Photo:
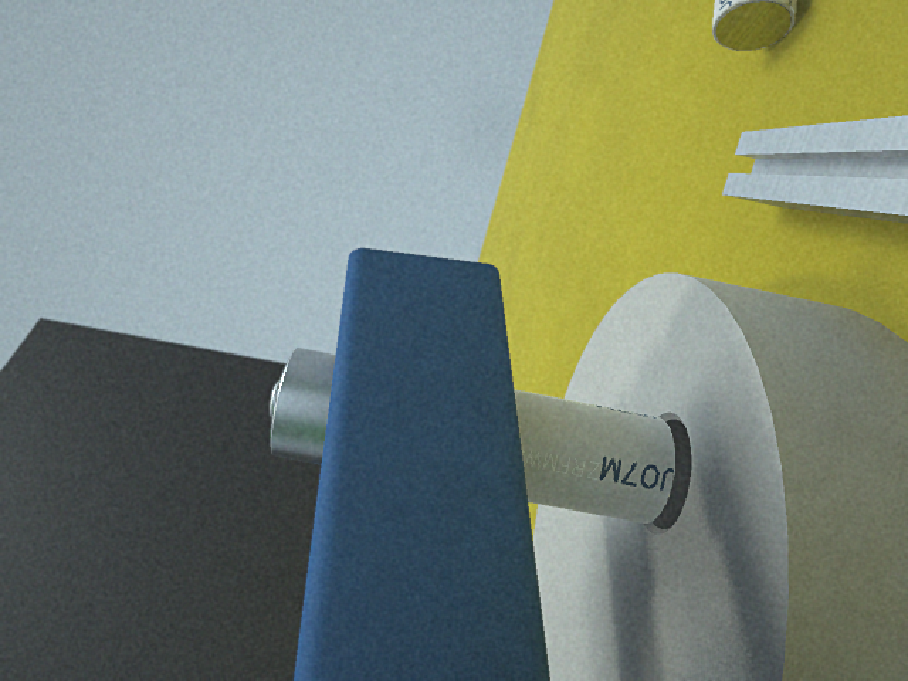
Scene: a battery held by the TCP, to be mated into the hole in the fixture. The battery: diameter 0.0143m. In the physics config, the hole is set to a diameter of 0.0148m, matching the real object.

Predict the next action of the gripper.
It's lined up and straight, so slide it straight in.

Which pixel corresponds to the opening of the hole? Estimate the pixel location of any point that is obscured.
[661, 472]

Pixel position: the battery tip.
[652, 469]

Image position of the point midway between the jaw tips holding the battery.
[403, 370]

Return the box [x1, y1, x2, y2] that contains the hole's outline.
[637, 418, 688, 528]

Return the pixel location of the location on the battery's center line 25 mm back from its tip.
[472, 436]

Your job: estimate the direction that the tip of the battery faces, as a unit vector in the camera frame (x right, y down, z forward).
[0.98, 0.19, 0.07]

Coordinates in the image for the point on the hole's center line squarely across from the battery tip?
[652, 470]

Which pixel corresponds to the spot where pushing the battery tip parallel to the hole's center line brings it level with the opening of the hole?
[660, 471]
